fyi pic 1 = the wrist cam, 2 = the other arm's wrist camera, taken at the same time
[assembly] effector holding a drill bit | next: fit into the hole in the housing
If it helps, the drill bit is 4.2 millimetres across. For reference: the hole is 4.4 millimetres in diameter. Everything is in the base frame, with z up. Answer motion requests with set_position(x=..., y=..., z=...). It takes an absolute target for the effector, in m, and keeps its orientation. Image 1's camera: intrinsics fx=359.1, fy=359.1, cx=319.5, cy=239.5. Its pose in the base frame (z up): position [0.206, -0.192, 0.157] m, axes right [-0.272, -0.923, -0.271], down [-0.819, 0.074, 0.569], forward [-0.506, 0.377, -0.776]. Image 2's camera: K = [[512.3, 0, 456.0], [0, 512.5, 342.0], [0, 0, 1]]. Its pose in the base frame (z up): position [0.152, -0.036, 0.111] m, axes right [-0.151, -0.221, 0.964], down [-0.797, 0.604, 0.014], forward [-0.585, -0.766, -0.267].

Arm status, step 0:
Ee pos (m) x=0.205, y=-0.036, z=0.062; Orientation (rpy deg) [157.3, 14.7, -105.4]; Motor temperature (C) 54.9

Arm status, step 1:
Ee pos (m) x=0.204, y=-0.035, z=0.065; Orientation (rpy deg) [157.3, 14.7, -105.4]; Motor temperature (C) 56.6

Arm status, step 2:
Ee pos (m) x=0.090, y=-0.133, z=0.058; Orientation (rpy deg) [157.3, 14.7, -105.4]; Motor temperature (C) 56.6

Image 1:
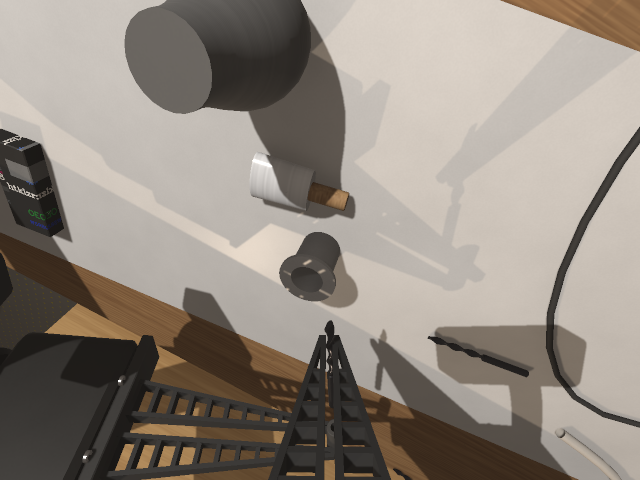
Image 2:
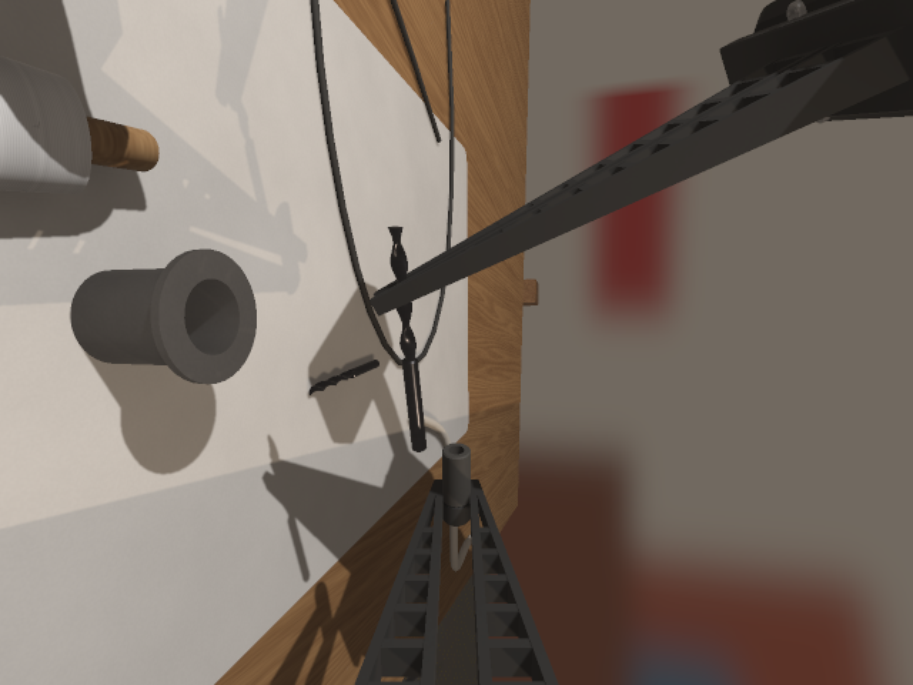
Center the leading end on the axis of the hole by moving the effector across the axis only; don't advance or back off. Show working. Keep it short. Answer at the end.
Now at x=0.090, y=-0.133, z=0.058
Move by x=-0.002, y=-0.003, z=0.010
x: 0.090 - 0.002 = 0.088
y: -0.133 - 0.003 = -0.136
z: 0.058 + 0.010 = 0.068
=> set_position(x=0.088, y=-0.136, z=0.068)

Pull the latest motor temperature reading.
56.6 C

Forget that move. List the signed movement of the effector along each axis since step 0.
x=-0.115, y=-0.097, z=-0.004
